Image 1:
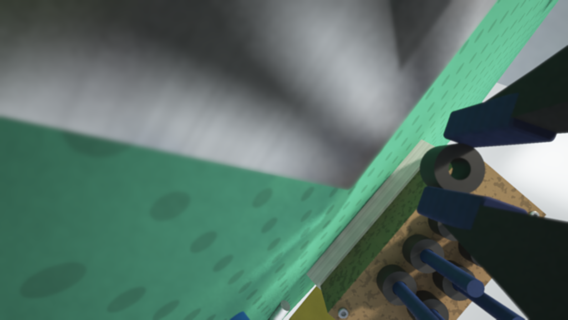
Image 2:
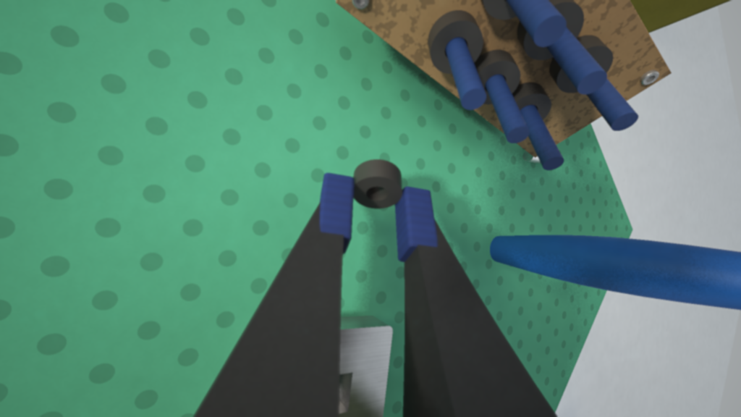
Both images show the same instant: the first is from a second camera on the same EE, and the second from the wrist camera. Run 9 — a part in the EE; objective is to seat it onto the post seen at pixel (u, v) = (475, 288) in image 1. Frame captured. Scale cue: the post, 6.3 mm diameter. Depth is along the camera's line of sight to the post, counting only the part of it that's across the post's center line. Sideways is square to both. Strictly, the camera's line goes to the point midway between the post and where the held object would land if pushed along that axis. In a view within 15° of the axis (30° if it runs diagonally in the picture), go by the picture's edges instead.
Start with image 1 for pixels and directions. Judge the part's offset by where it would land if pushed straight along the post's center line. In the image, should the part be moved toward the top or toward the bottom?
Bottom

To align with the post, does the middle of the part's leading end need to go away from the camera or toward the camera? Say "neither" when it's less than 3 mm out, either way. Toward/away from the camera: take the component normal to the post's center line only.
Away

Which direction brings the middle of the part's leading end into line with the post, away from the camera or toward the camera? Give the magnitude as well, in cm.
2.7 cm away
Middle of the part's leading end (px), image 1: (442, 168)
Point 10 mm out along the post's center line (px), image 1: (503, 306)
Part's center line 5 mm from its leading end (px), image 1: (453, 168)
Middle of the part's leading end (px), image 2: (377, 176)
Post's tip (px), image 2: (517, 135)
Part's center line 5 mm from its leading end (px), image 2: (377, 187)
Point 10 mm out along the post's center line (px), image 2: (528, 159)
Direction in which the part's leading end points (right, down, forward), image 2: [0.03, -0.81, 0.59]
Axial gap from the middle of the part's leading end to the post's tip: 0.1 cm
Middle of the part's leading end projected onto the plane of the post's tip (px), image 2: (377, 173)
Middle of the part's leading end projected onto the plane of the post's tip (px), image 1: (439, 168)

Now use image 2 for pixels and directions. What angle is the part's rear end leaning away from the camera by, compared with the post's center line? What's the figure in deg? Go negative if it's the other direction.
-1

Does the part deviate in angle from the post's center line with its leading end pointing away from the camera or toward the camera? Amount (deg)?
1° away

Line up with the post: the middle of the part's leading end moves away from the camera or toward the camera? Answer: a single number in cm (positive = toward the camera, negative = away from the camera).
0.2

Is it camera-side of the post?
No.
